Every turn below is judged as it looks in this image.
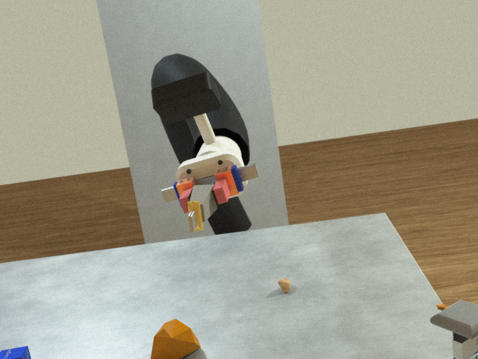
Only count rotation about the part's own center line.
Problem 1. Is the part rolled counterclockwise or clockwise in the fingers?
Clockwise
